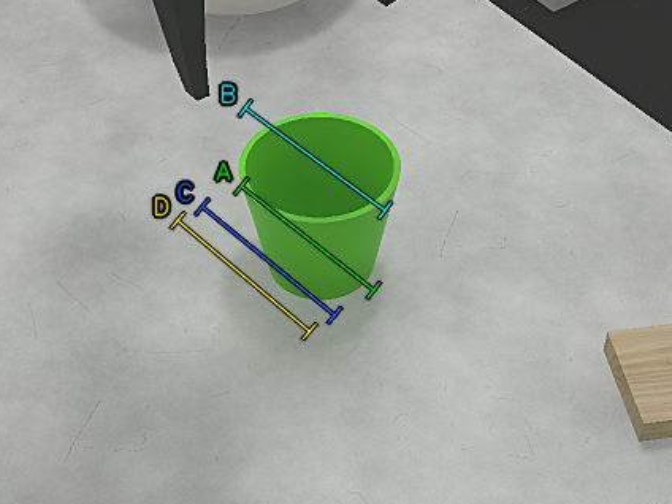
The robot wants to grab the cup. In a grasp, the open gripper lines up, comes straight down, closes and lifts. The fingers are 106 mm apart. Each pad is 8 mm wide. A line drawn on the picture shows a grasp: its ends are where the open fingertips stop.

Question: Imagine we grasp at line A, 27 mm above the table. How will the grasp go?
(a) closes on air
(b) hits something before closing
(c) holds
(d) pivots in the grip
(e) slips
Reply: c
